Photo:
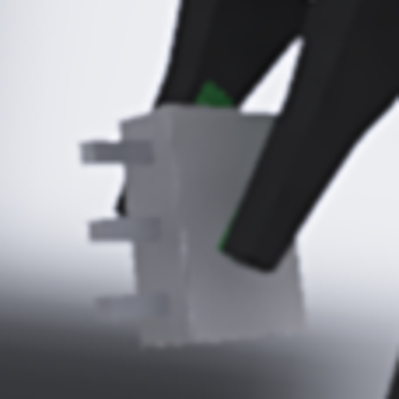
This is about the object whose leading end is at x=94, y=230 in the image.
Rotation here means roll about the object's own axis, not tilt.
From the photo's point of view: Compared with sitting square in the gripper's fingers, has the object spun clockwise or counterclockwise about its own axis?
Counterclockwise

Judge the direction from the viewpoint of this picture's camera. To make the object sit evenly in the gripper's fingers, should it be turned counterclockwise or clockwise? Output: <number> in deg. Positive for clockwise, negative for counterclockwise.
19
